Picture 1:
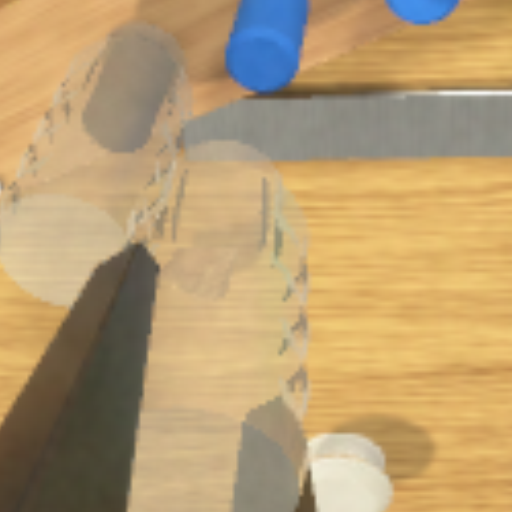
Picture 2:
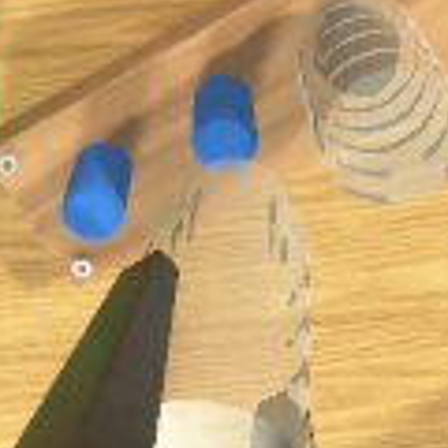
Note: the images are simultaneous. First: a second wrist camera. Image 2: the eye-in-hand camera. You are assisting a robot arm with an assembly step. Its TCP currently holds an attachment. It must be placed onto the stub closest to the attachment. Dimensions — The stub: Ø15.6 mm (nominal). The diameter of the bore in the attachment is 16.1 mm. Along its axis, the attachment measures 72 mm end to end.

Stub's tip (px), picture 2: [224, 143]
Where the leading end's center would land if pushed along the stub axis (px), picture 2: [231, 130]
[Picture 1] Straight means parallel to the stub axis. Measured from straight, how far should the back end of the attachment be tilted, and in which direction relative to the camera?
6°, away from the camera
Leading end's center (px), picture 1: [223, 192]
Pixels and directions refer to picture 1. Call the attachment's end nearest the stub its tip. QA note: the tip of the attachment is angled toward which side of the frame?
Left
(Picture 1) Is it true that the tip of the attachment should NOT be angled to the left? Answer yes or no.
yes
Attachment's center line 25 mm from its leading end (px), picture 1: [213, 274]
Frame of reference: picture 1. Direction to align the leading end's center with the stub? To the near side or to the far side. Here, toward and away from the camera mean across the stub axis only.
Near side
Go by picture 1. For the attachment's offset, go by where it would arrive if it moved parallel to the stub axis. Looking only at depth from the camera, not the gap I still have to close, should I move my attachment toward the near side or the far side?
Toward the near side.
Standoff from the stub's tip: 39.7 mm
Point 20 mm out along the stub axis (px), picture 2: [225, 179]
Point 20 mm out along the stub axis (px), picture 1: [247, 117]
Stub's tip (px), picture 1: [260, 64]
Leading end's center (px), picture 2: [234, 205]
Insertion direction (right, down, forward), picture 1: [0.13, -0.49, 0.86]
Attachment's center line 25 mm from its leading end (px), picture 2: [225, 279]
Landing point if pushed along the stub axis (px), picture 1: [252, 77]
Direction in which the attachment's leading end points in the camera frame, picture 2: [0.05, -0.40, 0.91]
